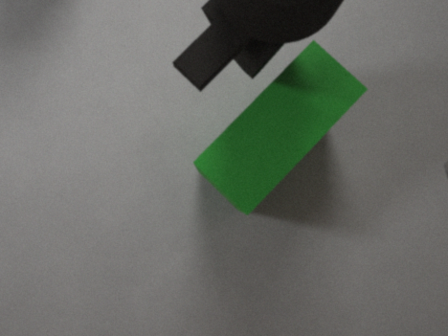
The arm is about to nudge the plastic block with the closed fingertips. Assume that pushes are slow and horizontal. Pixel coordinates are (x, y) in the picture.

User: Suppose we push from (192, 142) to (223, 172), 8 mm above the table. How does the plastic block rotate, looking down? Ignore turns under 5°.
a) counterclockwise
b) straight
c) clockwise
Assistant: a
